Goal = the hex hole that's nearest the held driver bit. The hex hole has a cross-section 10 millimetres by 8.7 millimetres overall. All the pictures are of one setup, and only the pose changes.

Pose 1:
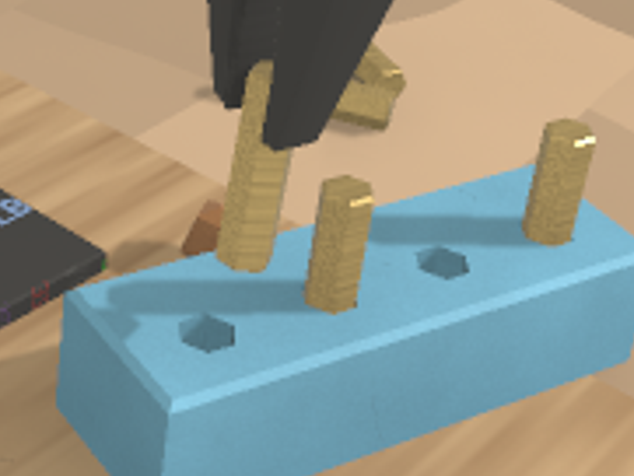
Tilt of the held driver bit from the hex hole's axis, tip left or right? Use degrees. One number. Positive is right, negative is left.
-2
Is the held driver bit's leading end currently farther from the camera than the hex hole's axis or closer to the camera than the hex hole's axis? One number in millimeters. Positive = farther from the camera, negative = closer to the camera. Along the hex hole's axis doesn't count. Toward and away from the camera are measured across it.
3.3
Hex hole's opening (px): x=207, y=333
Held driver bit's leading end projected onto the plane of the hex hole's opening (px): x=234, y=324
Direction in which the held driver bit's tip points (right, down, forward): [-0.16, 0.90, 0.41]

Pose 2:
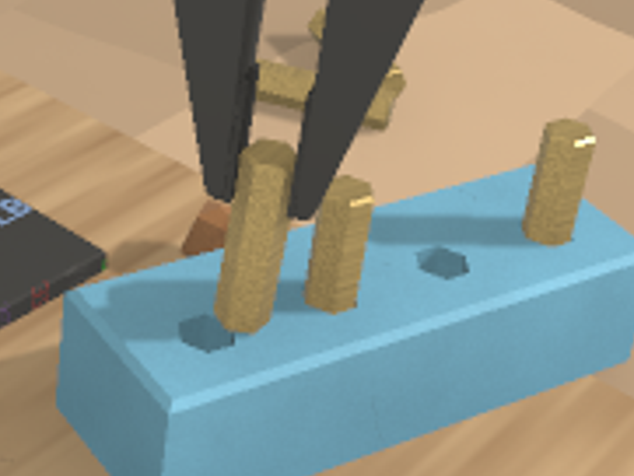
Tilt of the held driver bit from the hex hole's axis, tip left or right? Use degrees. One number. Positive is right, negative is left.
-2
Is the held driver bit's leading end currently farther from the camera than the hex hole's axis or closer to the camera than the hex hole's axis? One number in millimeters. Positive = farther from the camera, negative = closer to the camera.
4.5
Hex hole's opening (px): x=207, y=333
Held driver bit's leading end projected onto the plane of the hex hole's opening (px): x=240, y=320
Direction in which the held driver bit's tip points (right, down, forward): [-0.15, 0.83, 0.54]

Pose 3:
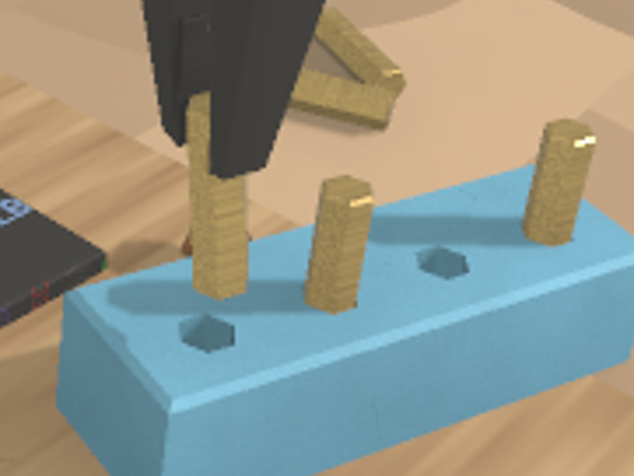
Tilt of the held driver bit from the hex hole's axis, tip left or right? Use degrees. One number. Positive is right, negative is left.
8
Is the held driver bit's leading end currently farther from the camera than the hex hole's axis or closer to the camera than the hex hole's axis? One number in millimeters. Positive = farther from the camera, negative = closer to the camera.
-1.5
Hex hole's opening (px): x=207, y=333
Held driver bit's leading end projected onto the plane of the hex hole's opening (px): x=214, y=340
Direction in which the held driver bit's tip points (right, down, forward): [0.02, 0.86, 0.51]

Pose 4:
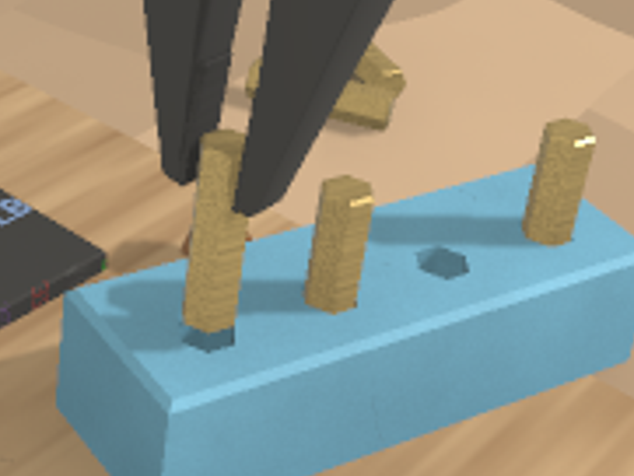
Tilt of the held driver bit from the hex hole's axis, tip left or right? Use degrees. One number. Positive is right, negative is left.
0
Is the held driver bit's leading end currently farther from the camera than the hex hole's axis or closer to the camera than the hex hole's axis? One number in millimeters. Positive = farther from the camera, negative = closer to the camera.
0.3
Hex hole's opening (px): x=207, y=333
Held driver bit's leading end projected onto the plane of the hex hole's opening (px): x=206, y=332
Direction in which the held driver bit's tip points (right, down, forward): [-0.11, 0.86, 0.50]

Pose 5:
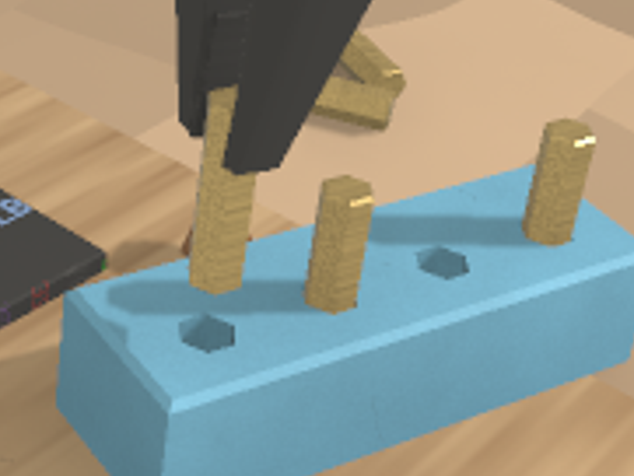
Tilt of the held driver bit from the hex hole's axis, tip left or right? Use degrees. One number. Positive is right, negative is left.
0
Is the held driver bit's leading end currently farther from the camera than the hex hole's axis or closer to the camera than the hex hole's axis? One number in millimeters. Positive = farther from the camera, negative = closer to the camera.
0.0
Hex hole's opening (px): x=207, y=333
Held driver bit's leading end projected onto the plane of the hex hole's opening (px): x=207, y=333
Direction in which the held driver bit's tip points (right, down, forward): [-0.12, 0.86, 0.50]

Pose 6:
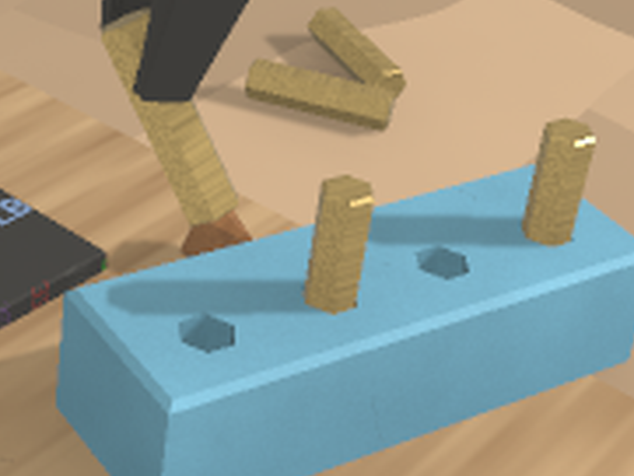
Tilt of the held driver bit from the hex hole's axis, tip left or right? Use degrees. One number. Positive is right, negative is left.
31
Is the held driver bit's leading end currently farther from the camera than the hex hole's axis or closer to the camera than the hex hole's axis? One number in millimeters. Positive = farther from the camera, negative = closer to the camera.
-0.8
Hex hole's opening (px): x=207, y=333
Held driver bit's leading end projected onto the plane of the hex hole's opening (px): x=199, y=335
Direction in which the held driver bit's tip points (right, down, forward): [0.40, 0.88, 0.25]

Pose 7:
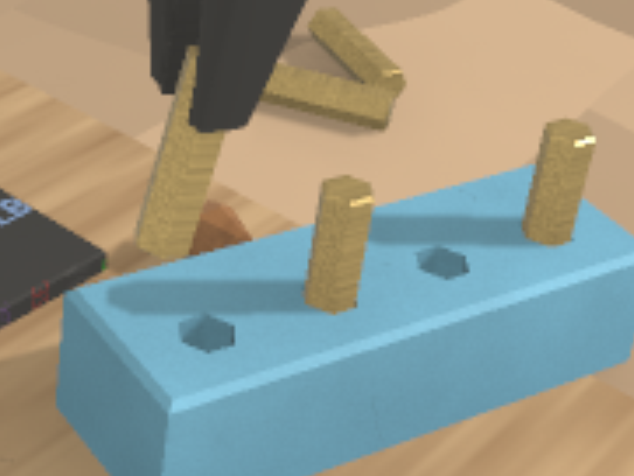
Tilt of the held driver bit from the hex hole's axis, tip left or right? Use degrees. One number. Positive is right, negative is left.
-9
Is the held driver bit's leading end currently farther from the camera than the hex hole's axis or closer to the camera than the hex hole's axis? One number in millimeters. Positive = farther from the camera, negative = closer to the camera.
-2.9
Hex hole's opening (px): x=207, y=333
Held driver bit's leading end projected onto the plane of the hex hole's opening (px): x=150, y=338
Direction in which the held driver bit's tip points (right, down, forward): [-0.27, 0.87, 0.40]

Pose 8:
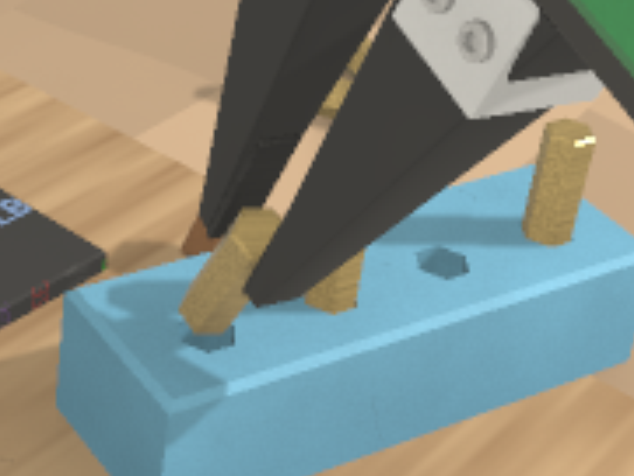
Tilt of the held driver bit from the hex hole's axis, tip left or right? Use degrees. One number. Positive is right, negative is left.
-12
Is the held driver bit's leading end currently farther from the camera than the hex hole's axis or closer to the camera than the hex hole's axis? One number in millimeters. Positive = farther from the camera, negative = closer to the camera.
1.6
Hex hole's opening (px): x=207, y=333
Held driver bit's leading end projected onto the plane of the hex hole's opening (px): x=203, y=326
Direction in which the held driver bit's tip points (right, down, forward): [-0.27, 0.43, 0.86]
